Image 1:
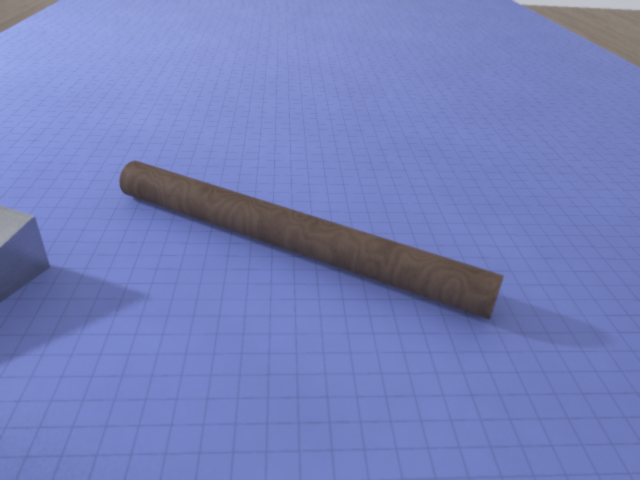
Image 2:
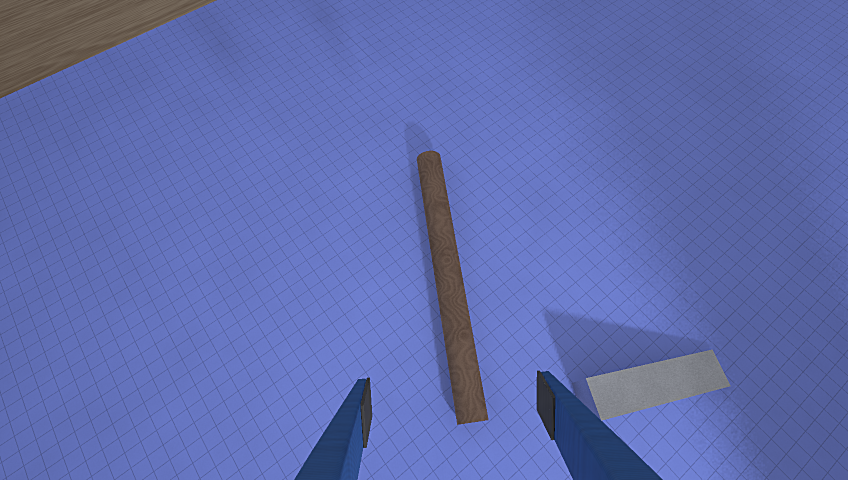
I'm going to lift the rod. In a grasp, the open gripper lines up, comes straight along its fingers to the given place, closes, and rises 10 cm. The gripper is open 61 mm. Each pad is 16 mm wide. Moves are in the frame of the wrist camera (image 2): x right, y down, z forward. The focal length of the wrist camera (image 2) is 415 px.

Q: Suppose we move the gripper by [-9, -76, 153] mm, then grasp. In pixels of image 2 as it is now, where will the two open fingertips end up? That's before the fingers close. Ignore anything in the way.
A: [385, 215] and [468, 212]

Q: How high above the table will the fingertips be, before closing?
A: 12 mm

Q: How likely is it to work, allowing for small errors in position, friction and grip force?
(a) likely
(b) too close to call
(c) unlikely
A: a

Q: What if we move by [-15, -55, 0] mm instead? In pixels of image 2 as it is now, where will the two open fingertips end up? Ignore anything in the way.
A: [331, 247] and [496, 240]

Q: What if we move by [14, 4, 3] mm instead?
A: [408, 403] and [570, 397]

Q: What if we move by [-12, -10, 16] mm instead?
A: [346, 356] and [496, 350]

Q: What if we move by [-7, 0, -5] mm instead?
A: [350, 402] and [521, 395]
